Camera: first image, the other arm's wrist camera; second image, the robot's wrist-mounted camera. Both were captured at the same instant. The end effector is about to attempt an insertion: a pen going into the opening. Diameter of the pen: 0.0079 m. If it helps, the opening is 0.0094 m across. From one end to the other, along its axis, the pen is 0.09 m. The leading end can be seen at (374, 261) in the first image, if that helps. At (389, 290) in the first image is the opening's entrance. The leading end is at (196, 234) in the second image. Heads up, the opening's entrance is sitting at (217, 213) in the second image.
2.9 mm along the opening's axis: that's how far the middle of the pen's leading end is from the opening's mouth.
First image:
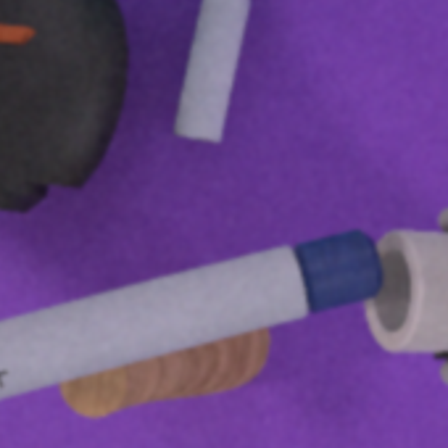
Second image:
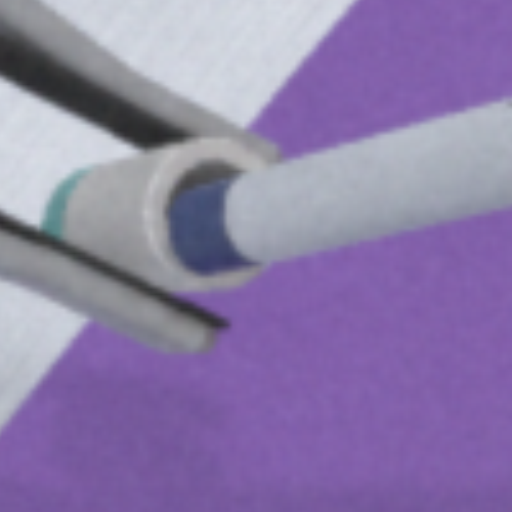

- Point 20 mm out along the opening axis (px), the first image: (220, 287)
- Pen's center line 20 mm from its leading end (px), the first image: (197, 306)
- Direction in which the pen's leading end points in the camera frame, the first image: [0.93, -0.26, 0.27]
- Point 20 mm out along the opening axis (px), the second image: (300, 201)
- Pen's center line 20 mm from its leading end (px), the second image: (346, 194)
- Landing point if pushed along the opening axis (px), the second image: (185, 235)
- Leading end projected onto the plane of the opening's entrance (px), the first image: (397, 262)
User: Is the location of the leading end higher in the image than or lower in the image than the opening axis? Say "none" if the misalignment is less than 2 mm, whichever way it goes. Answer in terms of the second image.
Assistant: none
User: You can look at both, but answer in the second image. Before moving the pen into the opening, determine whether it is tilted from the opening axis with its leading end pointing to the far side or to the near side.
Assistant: Near side
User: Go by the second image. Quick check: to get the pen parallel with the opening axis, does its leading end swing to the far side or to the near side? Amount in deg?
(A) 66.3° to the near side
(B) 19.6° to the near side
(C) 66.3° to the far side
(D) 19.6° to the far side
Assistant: D
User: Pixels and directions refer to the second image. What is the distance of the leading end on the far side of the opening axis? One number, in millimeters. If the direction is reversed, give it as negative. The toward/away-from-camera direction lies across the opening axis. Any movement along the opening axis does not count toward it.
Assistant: -3.3
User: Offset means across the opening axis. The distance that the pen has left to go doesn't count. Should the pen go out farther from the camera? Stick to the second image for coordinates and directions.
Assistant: Yes
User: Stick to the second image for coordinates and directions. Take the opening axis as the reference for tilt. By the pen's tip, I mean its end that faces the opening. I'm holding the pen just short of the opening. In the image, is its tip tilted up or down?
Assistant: Down
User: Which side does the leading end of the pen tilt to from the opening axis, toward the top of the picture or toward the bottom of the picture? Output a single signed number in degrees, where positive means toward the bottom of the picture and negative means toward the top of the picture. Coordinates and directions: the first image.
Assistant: -15.4
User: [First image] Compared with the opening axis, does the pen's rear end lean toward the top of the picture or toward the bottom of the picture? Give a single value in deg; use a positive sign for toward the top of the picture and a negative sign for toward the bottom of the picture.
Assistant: -15.4
